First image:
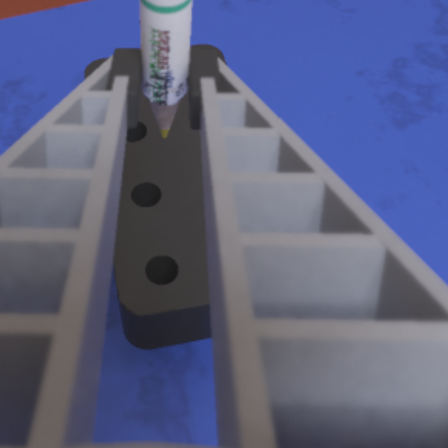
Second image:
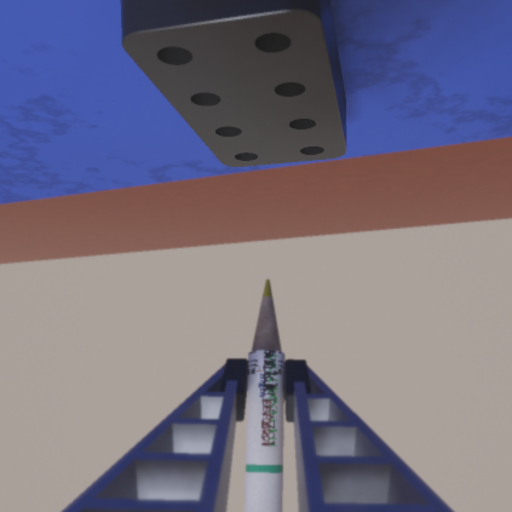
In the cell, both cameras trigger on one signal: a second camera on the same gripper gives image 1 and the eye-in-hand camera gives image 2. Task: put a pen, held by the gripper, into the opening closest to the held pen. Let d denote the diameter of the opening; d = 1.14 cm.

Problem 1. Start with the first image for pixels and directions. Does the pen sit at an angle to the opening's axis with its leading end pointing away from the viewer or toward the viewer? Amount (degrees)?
away, 10 degrees
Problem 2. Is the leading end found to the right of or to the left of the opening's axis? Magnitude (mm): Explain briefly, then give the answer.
Leading end at (164, 136), opening at (161, 269)
Gap along the axis ≈ 73.4 mm
Pushed straight in, it lands at (170, 282)
Its miss has a component of 8.0 px to the right
Scale that way ≈ 2.98 px/mm
Offset = 8.0 / 2.98 = 2.7 mm
Final answer: right, 2.7 mm
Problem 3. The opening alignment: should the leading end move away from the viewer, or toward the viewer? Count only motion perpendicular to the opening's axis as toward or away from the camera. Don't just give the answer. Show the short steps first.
The first image: leading end at (164, 136), opening at (161, 269)
The second image: leading end at (267, 279), opening at (272, 43)
Let g be the gap along the axis, d the offset away from the first image's camera, and s the offset to the right in the first image
s ≈ 2.7 mm
In the first image it looks 34.1 mm out along the axis: 0.52 g + 0.85 d - 0.01 s = 34.1
In the second image it looks 62.5 mm out along the axis: 0.88 g + 0.47 d + 0.02 s = 62.5
Solving: g = 73.5 mm, d = -4.8 mm
Final answer: away
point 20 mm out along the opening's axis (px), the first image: (160, 236)
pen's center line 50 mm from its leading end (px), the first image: (165, 11)
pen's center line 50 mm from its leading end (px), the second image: (264, 445)
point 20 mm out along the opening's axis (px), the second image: (274, 108)
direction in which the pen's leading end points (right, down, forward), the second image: [0.02, -0.99, 0.14]
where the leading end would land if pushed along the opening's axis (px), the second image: (263, 35)
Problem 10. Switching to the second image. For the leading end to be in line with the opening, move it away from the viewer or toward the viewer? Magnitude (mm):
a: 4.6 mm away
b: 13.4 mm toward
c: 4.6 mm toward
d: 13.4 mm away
a
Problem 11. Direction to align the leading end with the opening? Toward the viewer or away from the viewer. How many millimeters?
away, 4.6 mm
